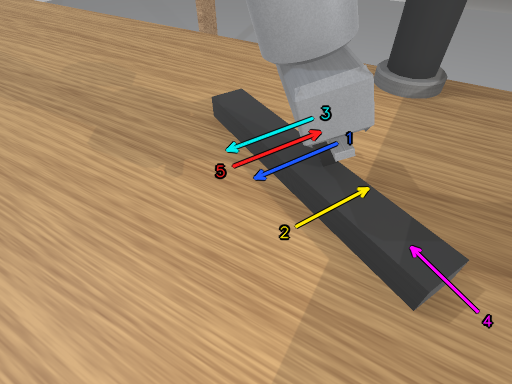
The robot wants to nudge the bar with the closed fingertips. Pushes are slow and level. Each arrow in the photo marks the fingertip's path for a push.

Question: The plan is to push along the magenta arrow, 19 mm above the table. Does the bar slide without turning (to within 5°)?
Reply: Yes
